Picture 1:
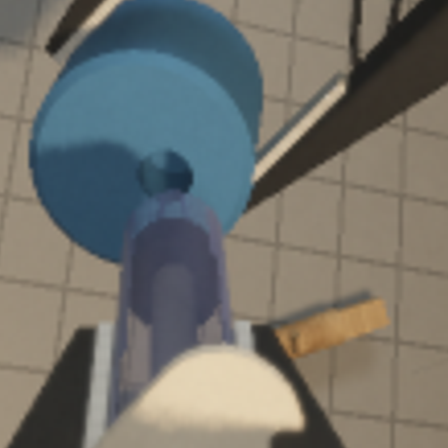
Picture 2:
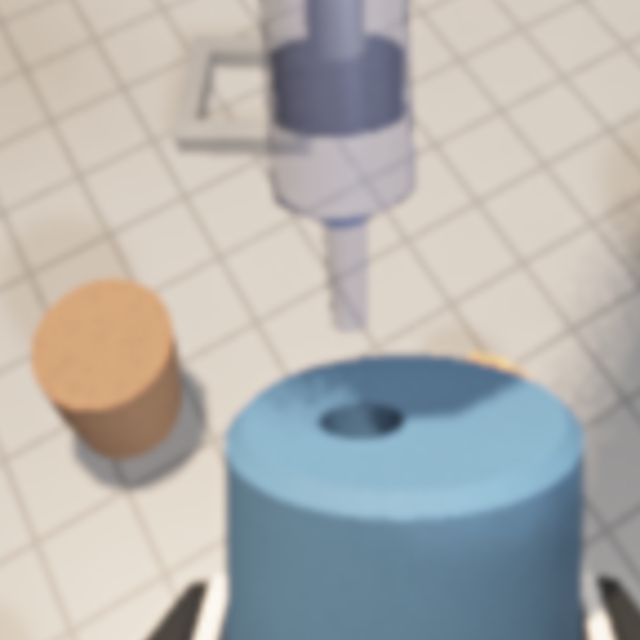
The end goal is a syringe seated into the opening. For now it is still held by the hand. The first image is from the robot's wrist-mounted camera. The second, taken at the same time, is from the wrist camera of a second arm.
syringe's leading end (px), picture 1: [173, 201]
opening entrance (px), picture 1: [165, 176]
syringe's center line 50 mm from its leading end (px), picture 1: [174, 390]
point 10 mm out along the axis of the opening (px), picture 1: [156, 207]
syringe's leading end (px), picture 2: [350, 323]
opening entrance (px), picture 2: [361, 421]
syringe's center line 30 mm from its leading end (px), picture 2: [334, 12]
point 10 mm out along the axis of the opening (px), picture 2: [362, 318]
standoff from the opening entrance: 10 mm
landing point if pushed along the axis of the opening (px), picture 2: [350, 432]
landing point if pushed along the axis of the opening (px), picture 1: [181, 169]

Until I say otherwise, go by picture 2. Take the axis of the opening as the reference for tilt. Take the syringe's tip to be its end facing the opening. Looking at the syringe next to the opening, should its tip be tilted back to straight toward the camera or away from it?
Its tip should be tilted back toward the camera.

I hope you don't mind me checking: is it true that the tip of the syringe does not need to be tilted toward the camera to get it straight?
No

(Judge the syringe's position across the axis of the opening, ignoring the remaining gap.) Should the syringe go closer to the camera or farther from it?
Farther

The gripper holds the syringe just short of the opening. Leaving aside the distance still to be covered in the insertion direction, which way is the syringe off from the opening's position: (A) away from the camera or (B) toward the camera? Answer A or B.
B

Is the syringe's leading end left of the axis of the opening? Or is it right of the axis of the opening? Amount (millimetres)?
left, 1 mm

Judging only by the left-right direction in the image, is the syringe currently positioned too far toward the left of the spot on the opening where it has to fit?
Yes

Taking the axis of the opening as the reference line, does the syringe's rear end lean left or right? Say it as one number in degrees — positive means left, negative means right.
+3
